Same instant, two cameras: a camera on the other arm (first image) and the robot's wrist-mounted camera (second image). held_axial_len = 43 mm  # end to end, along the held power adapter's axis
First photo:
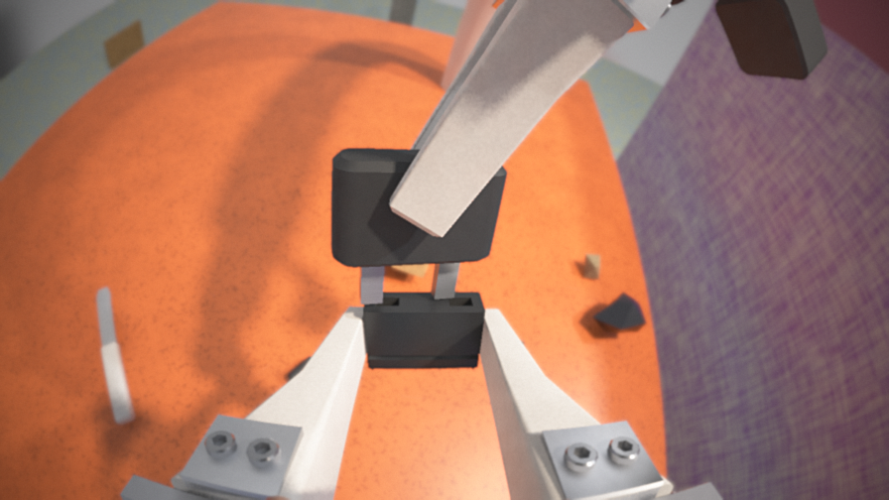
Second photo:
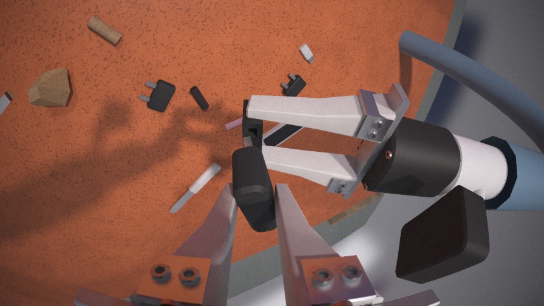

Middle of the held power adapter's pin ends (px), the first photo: (407, 298)
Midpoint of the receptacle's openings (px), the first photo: (424, 301)
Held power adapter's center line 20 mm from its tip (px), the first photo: (413, 239)
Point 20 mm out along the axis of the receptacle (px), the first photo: (425, 240)
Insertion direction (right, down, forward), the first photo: [-0.05, 0.90, 0.43]
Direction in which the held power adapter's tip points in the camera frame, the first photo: [-0.14, 0.87, 0.48]
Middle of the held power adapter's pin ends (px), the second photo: (252, 152)
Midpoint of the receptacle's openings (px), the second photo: (252, 146)
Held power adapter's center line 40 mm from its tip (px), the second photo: (258, 209)
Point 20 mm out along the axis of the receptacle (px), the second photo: (252, 173)
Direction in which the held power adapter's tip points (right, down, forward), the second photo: [-0.13, -0.71, 0.70]
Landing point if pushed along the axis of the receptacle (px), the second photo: (252, 151)
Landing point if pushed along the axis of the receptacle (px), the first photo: (407, 301)
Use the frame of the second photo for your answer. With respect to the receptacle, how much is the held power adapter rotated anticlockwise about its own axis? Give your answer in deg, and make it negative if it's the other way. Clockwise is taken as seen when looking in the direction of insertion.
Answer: 13
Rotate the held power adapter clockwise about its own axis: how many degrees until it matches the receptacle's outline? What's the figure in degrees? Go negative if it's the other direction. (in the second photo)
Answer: 13
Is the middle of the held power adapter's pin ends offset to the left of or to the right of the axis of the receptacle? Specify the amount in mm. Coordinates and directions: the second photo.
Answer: Left, 0.1 mm
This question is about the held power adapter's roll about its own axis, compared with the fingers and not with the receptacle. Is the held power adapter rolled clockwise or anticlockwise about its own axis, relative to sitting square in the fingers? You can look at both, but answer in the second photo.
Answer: Anticlockwise
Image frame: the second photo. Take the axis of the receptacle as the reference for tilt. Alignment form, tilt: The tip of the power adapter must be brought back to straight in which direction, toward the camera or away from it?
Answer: The tip must be brought back 5° toward the camera.
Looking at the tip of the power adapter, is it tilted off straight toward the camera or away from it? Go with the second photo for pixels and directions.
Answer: Away
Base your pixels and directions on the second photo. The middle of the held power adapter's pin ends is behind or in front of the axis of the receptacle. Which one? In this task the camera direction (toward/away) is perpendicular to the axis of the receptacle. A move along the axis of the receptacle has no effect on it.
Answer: Behind
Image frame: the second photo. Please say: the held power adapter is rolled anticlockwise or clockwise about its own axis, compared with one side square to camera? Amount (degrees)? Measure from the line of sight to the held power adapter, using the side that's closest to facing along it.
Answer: Anticlockwise, 10°
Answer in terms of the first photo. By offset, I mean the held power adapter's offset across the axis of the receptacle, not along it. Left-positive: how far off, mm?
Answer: 5.1 mm
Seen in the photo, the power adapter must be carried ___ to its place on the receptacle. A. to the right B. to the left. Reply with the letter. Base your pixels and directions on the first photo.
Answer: A
